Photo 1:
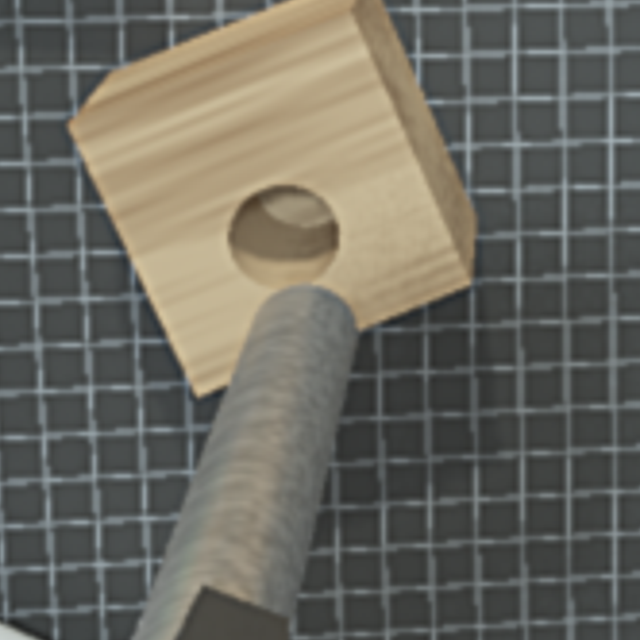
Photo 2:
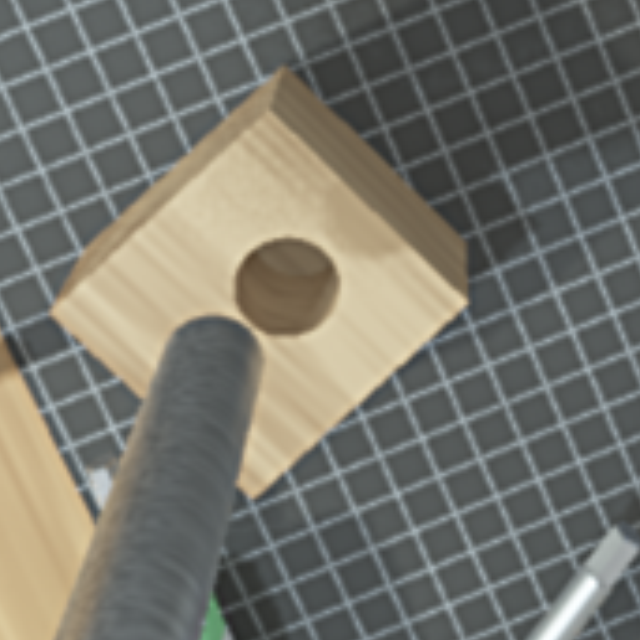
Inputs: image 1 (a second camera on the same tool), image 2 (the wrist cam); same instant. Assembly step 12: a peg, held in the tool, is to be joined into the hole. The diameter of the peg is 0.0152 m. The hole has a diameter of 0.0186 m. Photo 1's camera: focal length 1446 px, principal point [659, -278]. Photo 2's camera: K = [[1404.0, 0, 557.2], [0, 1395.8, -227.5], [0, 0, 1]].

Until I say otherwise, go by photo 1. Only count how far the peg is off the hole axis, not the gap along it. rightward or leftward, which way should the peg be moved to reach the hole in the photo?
leftward
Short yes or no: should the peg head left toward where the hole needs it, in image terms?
Yes
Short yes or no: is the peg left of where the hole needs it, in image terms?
No
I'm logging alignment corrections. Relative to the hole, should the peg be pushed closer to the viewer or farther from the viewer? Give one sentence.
It should be pushed farther from the viewer.
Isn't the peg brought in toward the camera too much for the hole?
Yes
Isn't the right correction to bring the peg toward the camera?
No
